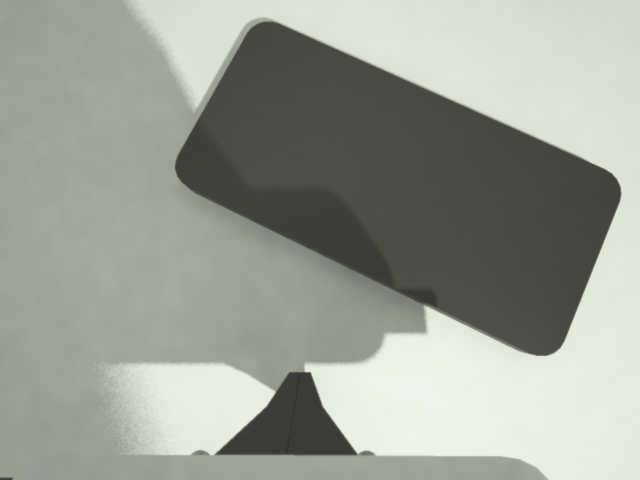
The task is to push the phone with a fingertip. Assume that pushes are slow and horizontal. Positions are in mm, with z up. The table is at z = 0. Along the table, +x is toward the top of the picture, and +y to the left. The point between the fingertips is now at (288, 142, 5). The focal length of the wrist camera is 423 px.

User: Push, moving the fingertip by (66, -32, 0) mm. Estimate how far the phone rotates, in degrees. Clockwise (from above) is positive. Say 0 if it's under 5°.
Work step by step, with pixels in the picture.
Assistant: The push goes from (300, 389) to (385, 207).
In the picture, it goes mostly up.
The center of mass is at (394, 181).
The push's line passes through the center of mass.
Pushing up, through the center of mass, slides it with almost no turn.
Answer: 0
